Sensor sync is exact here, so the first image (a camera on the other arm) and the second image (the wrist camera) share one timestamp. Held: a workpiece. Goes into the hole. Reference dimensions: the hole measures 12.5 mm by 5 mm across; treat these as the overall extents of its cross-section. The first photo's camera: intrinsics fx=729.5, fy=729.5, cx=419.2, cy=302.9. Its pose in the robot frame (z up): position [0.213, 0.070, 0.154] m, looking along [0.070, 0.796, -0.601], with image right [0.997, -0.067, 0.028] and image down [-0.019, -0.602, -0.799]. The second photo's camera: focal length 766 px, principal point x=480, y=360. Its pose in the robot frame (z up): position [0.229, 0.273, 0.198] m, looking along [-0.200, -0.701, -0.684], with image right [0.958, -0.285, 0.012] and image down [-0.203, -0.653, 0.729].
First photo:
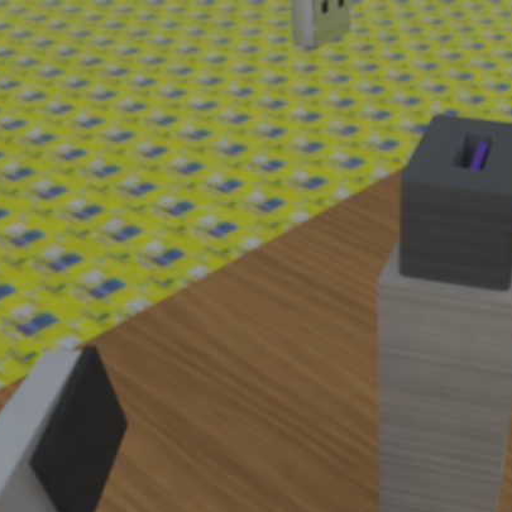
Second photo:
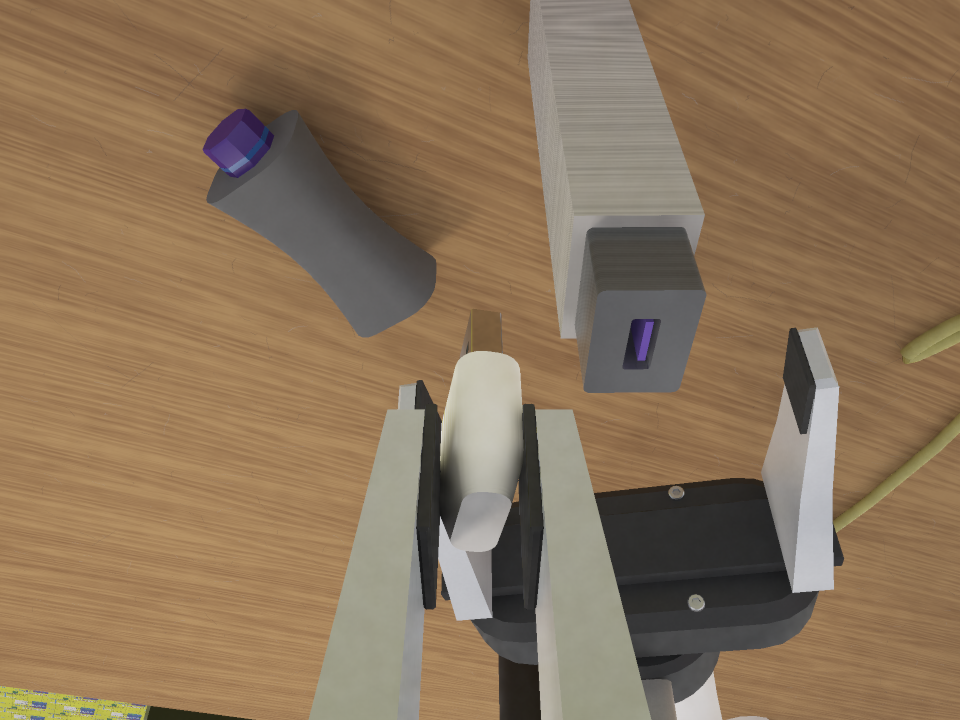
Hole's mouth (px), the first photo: x=473, y=150
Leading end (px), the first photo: x=322, y=38
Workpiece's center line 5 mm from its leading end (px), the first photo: x=321, y=6
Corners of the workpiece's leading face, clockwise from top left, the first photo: x=291, y=45, x=328, y=29, x=351, y=32, x=315, y=49
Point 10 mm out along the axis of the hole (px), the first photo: x=478, y=88
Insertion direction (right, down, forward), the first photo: [-0.03, 0.80, 0.60]
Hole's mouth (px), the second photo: x=641, y=345
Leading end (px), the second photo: x=478, y=339
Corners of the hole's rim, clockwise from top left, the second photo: x=631, y=319, x=661, y=318, x=649, y=369, x=621, y=369
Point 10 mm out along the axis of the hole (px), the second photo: x=650, y=388
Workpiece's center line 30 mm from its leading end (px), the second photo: x=479, y=503
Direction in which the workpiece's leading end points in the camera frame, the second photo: [-0.01, -0.69, 0.72]
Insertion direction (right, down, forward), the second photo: [-0.01, -0.73, 0.68]
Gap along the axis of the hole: 10.8 mm
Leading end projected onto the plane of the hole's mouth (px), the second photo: x=478, y=291
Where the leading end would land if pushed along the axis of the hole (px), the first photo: x=325, y=101
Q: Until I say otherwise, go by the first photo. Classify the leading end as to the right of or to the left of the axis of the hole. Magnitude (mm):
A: Left, 24.3 mm
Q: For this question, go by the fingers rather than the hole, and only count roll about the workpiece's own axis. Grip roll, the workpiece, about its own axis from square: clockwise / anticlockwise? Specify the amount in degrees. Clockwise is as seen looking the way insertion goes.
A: Clockwise, 11°
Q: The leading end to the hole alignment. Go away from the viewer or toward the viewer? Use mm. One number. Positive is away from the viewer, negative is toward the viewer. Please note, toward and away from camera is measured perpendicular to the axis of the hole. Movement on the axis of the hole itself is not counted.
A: -19.1
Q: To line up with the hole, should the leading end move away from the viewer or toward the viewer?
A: Toward
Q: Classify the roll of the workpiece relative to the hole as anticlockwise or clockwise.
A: Clockwise
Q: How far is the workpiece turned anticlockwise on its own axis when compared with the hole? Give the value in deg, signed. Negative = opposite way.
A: -11
